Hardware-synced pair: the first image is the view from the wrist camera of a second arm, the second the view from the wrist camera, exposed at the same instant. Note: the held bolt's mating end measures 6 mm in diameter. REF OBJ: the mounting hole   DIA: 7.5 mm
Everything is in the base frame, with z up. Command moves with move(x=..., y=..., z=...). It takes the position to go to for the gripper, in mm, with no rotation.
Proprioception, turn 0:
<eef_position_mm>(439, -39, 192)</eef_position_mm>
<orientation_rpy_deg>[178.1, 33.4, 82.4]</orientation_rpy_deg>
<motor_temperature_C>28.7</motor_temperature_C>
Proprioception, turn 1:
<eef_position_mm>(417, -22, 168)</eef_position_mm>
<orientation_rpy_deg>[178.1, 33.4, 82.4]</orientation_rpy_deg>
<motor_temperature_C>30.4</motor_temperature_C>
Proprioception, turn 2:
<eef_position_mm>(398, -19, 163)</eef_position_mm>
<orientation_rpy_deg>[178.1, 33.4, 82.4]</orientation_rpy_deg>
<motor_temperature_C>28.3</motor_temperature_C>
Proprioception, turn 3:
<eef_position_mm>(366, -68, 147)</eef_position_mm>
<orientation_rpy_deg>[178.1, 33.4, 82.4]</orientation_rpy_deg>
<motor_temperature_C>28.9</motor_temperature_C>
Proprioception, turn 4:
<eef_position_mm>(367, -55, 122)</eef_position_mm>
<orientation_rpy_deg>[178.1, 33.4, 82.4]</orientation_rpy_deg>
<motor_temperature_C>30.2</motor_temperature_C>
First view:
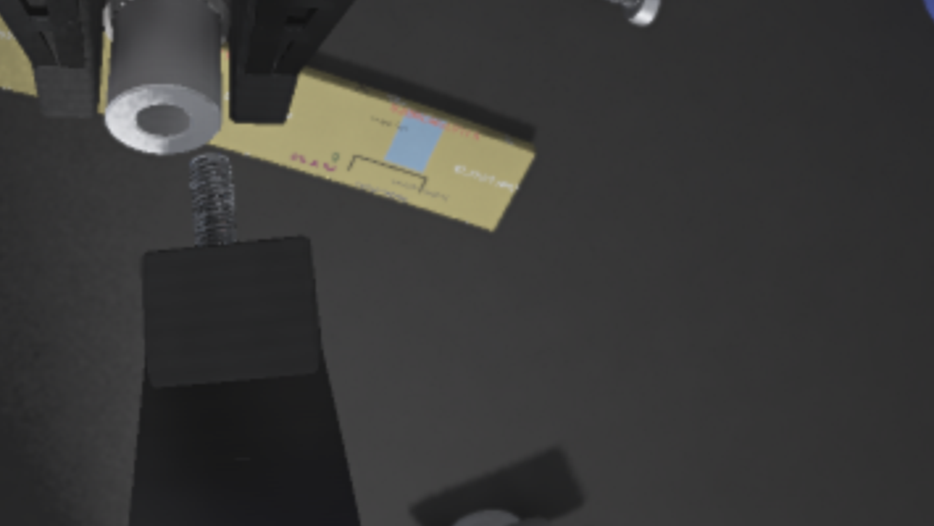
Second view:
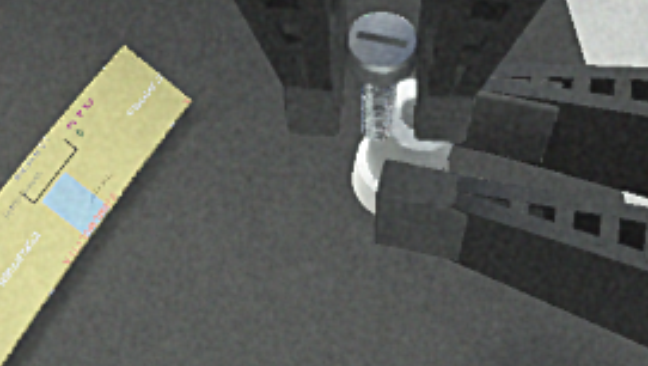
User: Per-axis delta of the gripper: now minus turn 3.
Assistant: (1, 13, -25)
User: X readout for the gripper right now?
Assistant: 367 mm
